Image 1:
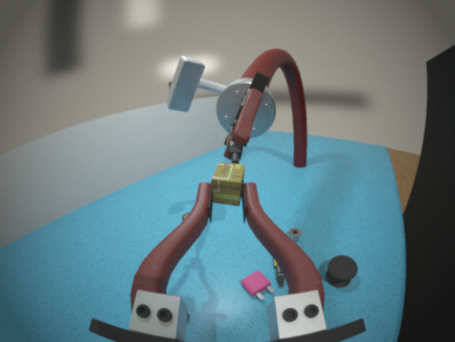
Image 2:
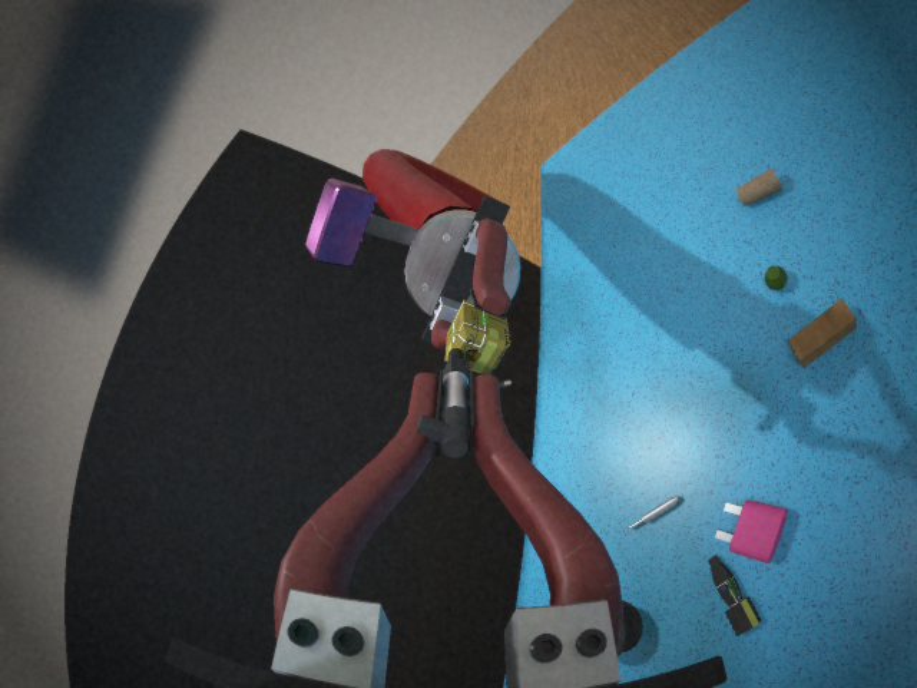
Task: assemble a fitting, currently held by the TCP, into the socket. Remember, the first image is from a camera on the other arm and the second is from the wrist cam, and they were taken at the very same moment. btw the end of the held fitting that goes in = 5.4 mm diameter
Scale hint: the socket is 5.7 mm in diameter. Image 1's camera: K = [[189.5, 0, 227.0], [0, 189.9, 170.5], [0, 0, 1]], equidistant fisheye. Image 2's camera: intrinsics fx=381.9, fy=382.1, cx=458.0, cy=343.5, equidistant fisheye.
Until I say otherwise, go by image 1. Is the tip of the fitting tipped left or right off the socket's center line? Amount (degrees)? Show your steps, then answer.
Tip at (235, 163)
20 mm back along its center line: (235, 148)
If it were straight, that would be at (239, 149)
The difference has a component of 4.3 px left
At about 1.33 px/mm, that's 4.3 / 1.33 = 3.2 mm
Its rear end leans asin(3.2 / 20) = 9° that way, so its tip points right
Answer: Right, 9°
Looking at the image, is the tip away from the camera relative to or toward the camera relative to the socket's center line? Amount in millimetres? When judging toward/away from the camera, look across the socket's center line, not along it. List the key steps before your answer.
Image 1: tip at (235, 163), socket at (232, 171)
Image 2: tip at (455, 354), socket at (473, 355)
Let g be the gap along the axis, d the offset away from image 1's camera, and s the offset to the right in image 1
s ≈ 0.1 mm
In image 1 it looks 5.5 mm out along the axis: 0.58 g - 0.81 d = 5.5
In image 2 it looks -0.7 mm out along the axis: 0.61 g + 0.18 d + 0.78 s = -0.7
Solving: g = 0.6 mm, d = -6.4 mm
Answer: Toward, 6.4 mm
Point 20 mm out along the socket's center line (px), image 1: (237, 156)
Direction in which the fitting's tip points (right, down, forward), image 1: [-0.04, 0.61, -0.79]
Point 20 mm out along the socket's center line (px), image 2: (473, 393)
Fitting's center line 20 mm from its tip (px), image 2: (455, 384)
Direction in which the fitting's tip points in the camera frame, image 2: [0.00, -0.44, 0.90]
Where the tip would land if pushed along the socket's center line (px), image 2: (455, 353)
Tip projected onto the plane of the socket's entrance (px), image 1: (235, 164)
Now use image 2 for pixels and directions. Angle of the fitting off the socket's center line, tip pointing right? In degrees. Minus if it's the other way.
-1
